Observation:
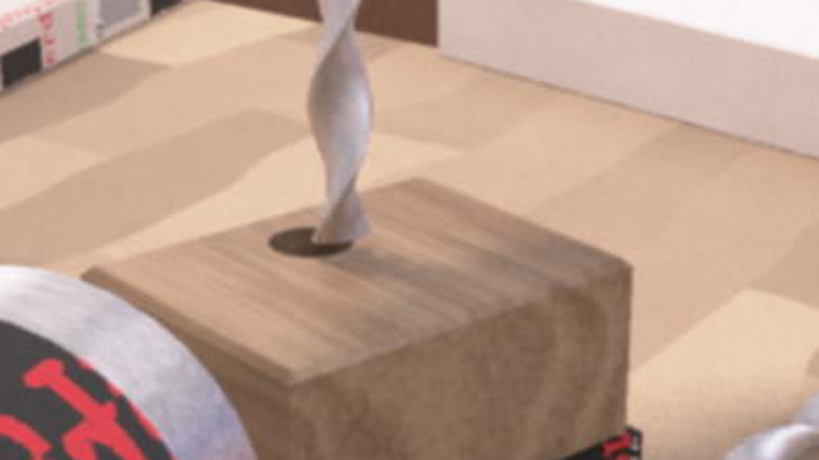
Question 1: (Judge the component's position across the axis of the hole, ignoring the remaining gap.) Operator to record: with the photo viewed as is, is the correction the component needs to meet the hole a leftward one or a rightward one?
Leftward

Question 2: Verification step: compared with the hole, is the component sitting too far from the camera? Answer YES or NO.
NO

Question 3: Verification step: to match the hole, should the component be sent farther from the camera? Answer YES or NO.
YES
